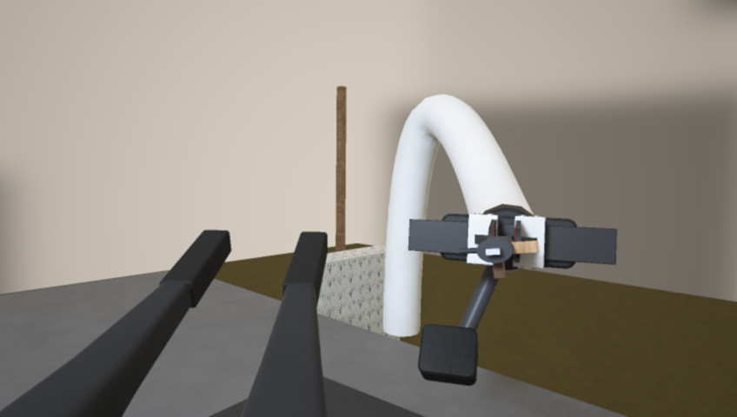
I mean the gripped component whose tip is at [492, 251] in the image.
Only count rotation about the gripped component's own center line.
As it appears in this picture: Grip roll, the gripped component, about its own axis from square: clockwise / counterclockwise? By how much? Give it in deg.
Counterclockwise, 8 deg
